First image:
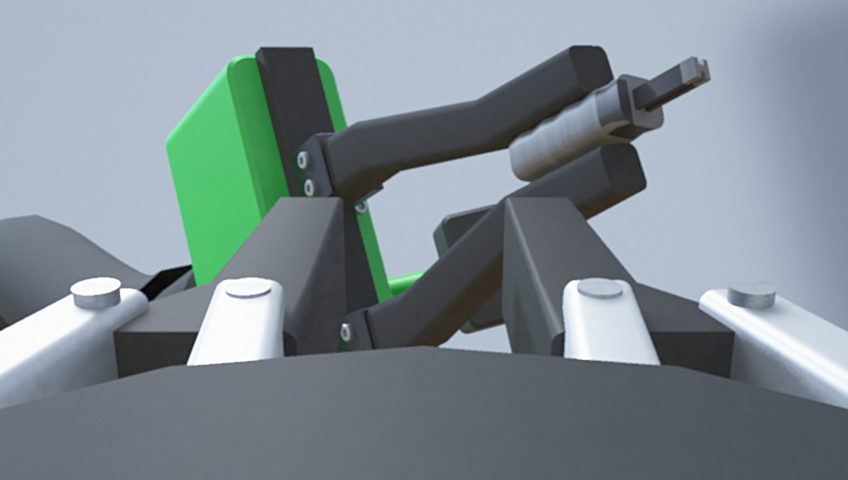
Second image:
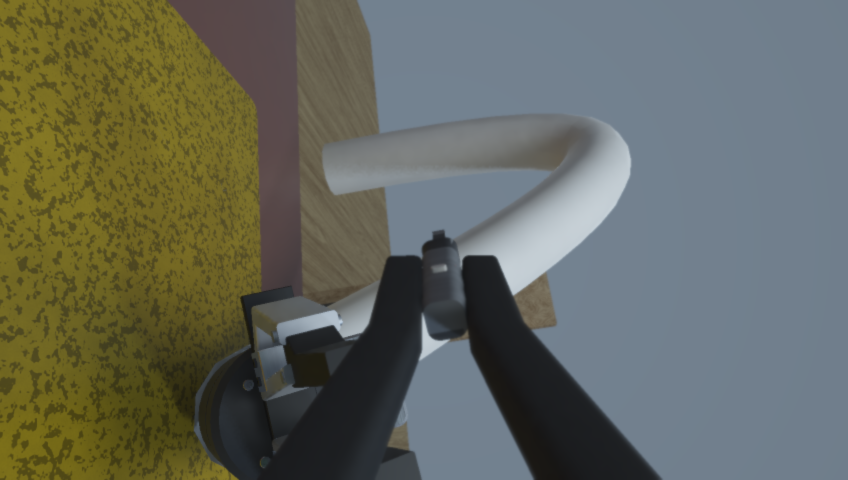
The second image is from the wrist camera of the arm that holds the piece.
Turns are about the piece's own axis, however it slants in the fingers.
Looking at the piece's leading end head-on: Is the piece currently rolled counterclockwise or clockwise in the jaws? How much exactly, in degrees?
Clockwise, 12°

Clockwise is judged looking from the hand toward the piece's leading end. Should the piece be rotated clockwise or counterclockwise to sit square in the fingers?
Clockwise

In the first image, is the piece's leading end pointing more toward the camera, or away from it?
Toward
